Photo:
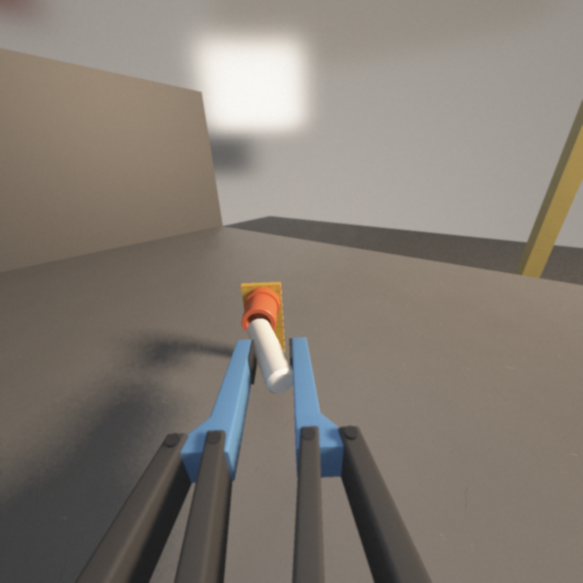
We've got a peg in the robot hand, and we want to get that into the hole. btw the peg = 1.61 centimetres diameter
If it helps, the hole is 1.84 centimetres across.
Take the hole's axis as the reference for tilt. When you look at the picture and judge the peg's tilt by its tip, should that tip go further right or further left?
The tip should go further right.

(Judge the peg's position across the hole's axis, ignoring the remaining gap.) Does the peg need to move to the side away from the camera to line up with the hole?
Yes

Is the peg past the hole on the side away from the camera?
No

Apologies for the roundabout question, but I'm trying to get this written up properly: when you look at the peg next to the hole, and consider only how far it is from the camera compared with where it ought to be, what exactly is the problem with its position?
It's too close to the camera
